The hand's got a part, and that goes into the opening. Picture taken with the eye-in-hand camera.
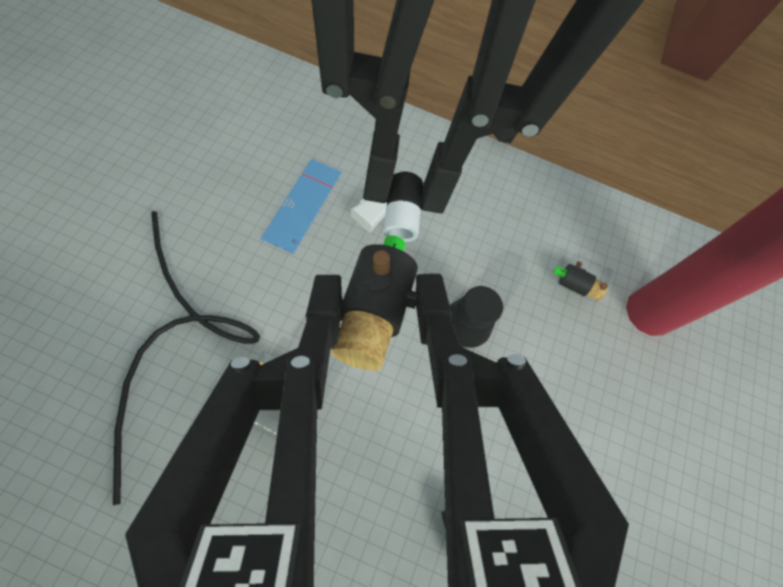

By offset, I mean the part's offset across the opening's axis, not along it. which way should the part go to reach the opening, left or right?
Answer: right
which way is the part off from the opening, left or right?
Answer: left
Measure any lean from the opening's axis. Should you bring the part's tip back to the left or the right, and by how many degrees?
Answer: The left, 9.7°
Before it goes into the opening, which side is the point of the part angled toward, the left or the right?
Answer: It's angled toward the right.
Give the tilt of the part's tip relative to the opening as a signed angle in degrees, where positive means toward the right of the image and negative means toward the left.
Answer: +9.7°
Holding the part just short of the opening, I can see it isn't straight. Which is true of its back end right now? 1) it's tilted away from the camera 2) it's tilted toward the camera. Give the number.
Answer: 2
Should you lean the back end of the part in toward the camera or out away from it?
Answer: away
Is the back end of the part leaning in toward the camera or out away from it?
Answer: toward
